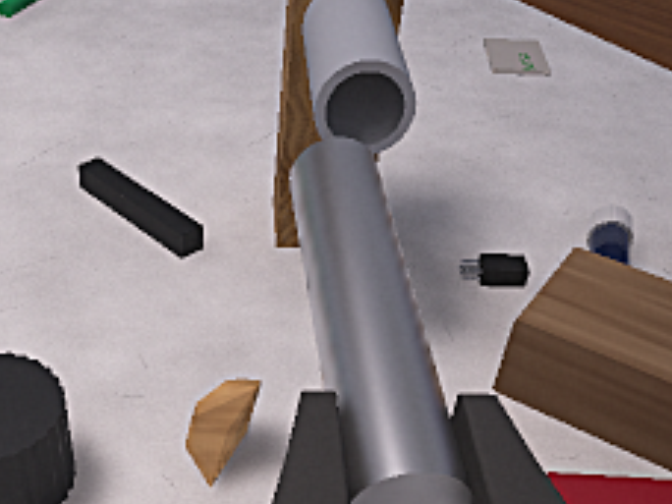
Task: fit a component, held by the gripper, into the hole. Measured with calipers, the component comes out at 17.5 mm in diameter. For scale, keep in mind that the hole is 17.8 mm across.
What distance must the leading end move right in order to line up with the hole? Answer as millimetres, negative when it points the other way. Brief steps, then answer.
Leading end at (333, 176), hole at (364, 110)
Gap along the axis ≈ 31.7 mm
Pushed straight in, it lands at (322, 103)
Its miss has a component of 40.5 px left
Scale that way ≈ 4.57 px/mm
Offset = 40.5 / 4.57 = 8.9 mm
Final answer: 8.9
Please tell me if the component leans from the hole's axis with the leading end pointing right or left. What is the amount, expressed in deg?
Left, 2 degrees
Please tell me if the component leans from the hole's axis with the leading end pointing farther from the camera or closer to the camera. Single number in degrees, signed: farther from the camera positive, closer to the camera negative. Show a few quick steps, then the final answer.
If it were straight, the component would be seen about 31° from end-on
It's seen about 35° from end-on
Its rear end leans 35 - 31 = 4° farther from the camera, so its leading end points closer to the camera
Final answer: -4
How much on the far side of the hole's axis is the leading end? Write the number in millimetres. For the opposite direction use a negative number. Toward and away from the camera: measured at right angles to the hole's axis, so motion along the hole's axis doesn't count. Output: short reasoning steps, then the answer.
Leading end at (333, 176), hole at (364, 110)
Gap along the axis ≈ 31.7 mm
Pushed straight in, it lands at (322, 103)
Its miss has a component of 17.3 px closer to the camera
Scale that way ≈ 4.17 px/mm
Offset = 17.3 / 4.17 = 4.1 mm
Final answer: -4.1
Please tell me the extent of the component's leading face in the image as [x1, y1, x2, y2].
[289, 137, 377, 213]
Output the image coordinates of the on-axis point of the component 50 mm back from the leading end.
(373, 353)
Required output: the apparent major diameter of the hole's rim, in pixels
82 px
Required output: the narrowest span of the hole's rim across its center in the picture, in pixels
72 px
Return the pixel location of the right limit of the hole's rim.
(404, 100)
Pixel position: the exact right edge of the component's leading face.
(377, 165)
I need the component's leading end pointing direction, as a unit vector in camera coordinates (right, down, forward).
[-0.04, -0.75, 0.66]
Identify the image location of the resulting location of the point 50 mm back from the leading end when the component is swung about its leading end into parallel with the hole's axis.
(358, 340)
